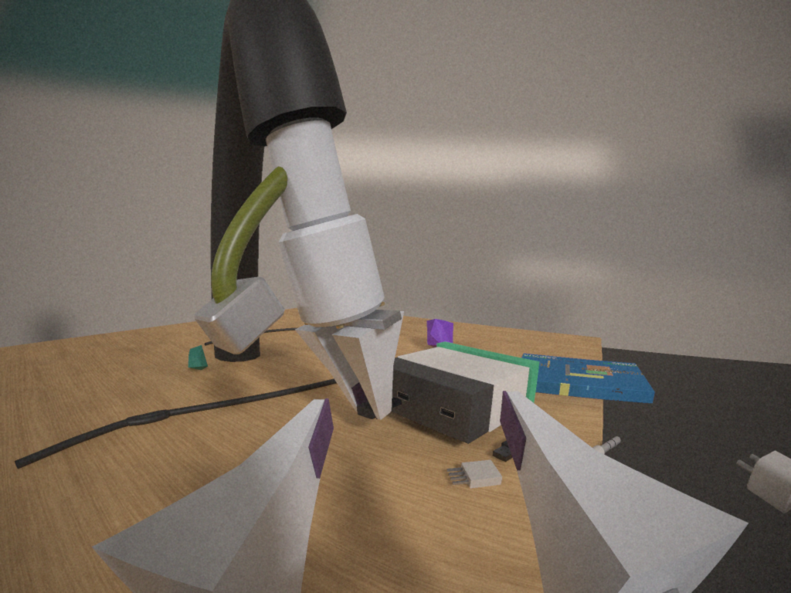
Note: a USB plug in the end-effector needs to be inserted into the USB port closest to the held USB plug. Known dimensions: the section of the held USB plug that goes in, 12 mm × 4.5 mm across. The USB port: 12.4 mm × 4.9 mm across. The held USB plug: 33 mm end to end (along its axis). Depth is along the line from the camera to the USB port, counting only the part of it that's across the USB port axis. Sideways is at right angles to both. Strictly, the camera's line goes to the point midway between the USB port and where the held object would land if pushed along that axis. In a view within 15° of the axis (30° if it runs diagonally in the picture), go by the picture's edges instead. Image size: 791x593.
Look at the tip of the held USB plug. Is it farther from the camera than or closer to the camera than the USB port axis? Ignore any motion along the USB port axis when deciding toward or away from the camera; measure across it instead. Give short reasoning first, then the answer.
Tip at (395, 400), USB port at (403, 396)
Gap along the axis ≈ 5.9 mm
Pushed straight in, it lands at (401, 398)
Its miss has a component of 2.5 px farther from the camera
Scale that way ≈ 0.85 px/mm
Offset = 2.5 / 0.85 = 2.9 mm
Answer: farther

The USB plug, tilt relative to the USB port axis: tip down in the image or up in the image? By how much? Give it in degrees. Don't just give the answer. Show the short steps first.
Tip at (395, 400)
30 mm back along its center line: (368, 410)
If it were straight, that would be at (366, 409)
The difference has a component of 1.6 px down in the image
At about 1.37 px/mm, that's 1.6 / 1.37 = 1.2 mm
Its back end leans asin(1.2 / 30) = 2° that way, so its tip points up in the image
Answer: up, 2°

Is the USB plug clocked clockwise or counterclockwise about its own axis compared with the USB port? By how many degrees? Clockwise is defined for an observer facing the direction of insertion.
counterclockwise, 5°
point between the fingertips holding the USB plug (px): (373, 412)
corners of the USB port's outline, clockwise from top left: (397, 391), (408, 395), (408, 401), (397, 396)
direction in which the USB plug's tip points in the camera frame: [0.67, -0.06, 0.74]
